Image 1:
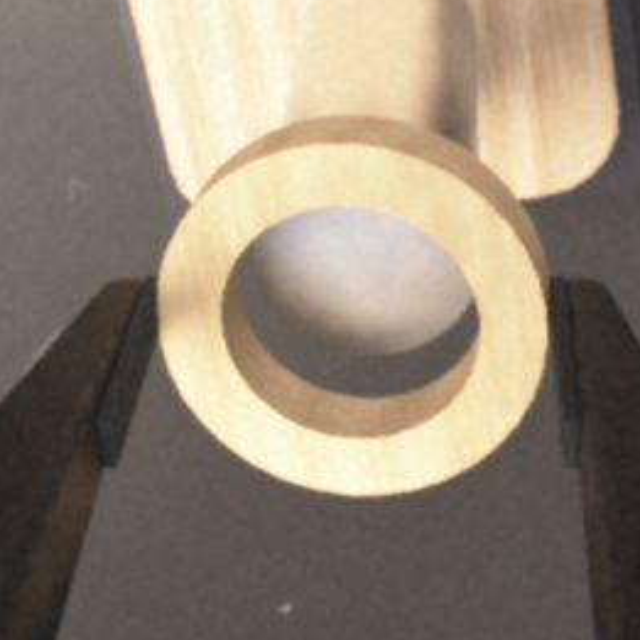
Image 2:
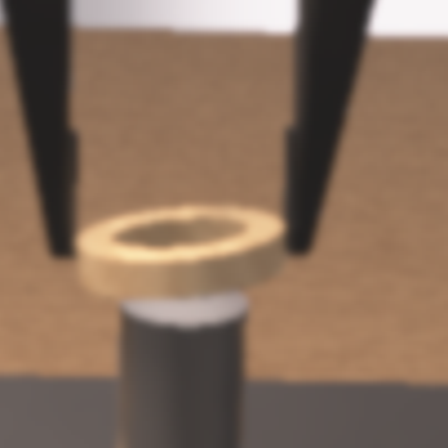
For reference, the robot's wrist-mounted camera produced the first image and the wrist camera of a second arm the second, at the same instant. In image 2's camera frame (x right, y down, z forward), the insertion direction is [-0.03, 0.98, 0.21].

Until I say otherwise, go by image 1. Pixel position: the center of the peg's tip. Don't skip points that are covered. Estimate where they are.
[367, 260]
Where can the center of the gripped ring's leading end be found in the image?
[361, 288]
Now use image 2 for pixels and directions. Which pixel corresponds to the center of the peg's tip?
[183, 300]
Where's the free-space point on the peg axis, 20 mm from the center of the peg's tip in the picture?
[186, 195]
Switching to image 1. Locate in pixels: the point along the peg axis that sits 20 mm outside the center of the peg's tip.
[355, 377]
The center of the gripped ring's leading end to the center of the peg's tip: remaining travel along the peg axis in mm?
5.5 mm
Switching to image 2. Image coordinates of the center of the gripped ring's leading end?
[182, 271]
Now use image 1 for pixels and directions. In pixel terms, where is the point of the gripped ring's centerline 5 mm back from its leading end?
[353, 312]
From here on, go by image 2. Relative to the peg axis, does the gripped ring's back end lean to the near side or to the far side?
far side
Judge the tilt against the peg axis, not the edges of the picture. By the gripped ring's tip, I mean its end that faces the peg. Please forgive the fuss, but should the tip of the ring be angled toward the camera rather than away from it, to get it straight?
No
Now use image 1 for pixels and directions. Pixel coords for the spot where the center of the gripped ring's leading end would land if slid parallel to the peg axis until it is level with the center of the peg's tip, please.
[364, 258]
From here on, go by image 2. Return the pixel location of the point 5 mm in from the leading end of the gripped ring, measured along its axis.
[180, 245]
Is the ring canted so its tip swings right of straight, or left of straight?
Right
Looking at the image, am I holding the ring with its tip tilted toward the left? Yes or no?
No
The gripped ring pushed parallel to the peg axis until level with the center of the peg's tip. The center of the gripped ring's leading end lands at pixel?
[182, 300]
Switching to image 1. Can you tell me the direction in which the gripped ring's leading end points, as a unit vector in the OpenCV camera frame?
[0.09, -0.30, 0.95]
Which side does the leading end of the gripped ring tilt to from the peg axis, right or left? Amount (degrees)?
6° right
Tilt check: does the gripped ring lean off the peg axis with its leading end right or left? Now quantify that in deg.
6° right
